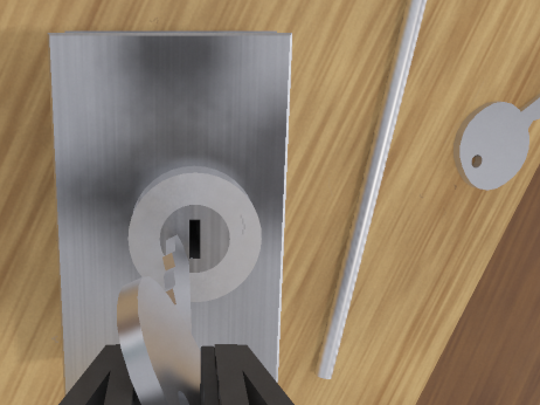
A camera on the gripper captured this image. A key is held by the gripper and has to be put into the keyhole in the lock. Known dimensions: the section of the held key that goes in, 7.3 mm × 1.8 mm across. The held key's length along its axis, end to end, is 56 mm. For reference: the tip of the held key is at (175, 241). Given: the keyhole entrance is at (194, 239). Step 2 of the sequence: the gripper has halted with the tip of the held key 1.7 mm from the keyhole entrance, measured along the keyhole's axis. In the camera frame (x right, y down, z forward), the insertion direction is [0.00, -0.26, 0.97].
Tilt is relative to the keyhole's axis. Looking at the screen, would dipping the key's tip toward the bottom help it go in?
Yes
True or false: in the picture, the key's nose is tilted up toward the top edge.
True
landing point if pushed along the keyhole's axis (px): (175, 239)
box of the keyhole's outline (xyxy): [189, 219, 200, 258]
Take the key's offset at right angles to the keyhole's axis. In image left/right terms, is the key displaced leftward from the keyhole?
Yes
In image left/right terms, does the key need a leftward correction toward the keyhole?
No
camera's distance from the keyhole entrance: 12.9 cm
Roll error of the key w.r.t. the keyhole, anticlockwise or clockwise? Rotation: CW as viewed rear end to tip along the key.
anticlockwise
